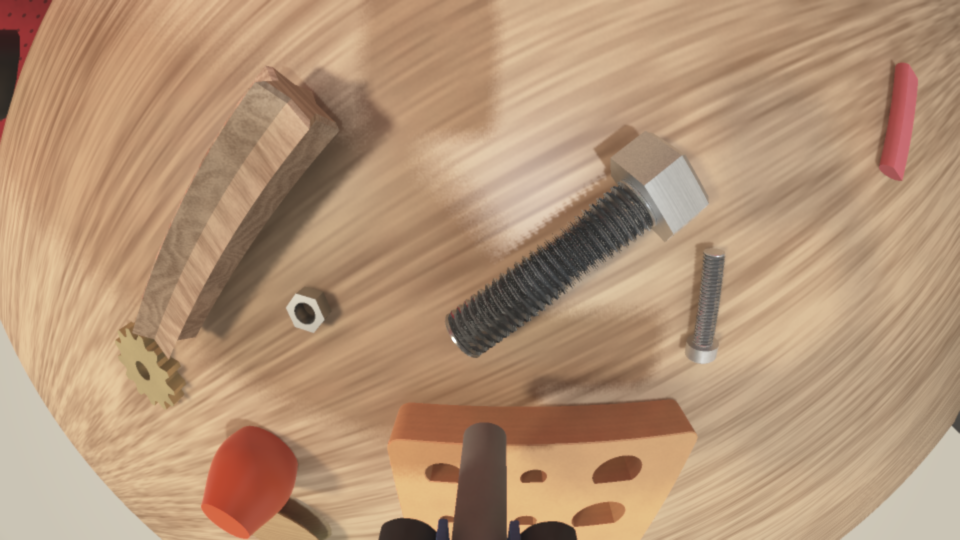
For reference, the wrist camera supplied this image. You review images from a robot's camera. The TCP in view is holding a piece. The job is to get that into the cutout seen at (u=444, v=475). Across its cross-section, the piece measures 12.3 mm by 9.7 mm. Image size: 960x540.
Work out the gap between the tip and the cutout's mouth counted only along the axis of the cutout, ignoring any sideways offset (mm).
8
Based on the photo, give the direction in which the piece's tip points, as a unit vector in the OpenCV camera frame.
[0.05, -0.33, 0.94]
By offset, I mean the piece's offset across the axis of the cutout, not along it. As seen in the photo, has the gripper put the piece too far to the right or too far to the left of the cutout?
It has put it too far to the right.
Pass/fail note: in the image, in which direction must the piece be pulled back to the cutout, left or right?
Left
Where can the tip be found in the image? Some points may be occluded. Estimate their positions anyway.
[485, 435]
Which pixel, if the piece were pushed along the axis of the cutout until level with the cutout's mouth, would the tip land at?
[485, 417]
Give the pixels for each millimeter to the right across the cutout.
2.8
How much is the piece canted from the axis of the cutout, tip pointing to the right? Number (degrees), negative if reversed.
1
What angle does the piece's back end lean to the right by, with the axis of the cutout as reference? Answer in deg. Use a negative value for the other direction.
-1
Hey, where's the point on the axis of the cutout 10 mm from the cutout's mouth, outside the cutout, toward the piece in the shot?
[441, 497]
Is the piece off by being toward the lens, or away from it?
Toward the lens, 31 mm.
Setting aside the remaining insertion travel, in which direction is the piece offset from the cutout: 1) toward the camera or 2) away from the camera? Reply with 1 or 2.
1
